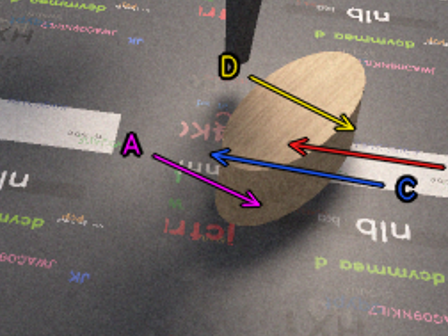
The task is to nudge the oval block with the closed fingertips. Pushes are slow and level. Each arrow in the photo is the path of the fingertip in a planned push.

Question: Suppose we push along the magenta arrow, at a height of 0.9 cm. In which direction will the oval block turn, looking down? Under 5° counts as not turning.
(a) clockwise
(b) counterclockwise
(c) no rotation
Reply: b
